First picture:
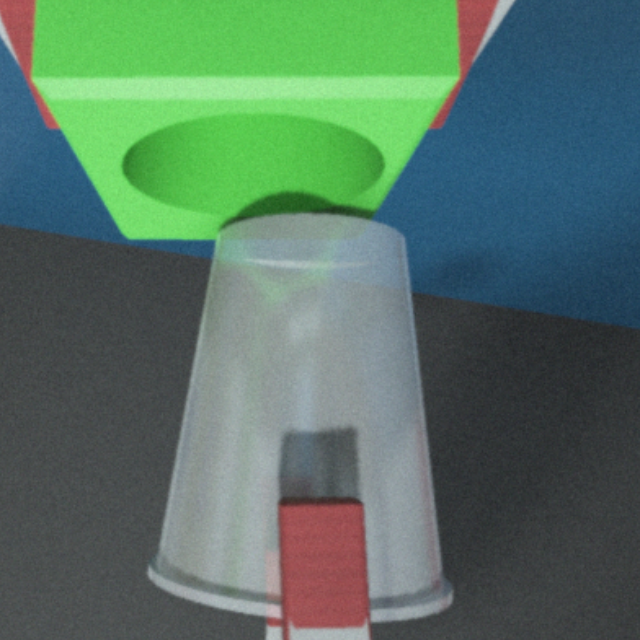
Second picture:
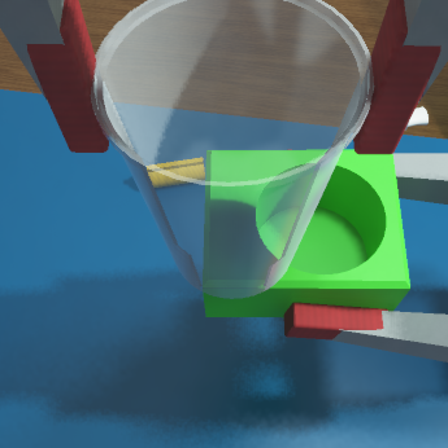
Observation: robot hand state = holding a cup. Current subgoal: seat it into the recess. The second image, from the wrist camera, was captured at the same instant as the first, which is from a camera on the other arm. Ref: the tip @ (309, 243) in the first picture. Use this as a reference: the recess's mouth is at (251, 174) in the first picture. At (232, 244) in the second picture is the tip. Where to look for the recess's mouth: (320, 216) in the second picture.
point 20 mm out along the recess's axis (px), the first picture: (251, 283)
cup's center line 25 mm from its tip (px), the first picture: (304, 353)
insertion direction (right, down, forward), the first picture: [0.01, -0.99, 0.15]
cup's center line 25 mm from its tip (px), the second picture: (232, 200)
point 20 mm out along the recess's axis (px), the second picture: (330, 183)
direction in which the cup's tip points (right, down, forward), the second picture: [0.03, 0.41, 0.91]
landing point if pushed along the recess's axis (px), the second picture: (232, 249)
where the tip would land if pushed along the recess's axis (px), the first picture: (309, 228)
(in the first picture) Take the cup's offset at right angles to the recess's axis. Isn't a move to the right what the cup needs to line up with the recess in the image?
No
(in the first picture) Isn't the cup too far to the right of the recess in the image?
Yes
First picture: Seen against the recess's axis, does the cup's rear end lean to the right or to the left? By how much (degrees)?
2 deg left
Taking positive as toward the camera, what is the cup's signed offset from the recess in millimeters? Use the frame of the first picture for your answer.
-32 mm
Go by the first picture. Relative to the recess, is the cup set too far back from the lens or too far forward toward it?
Too far back from the lens, 32 mm.
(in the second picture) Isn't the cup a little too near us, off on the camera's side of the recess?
Yes
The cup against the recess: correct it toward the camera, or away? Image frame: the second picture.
away
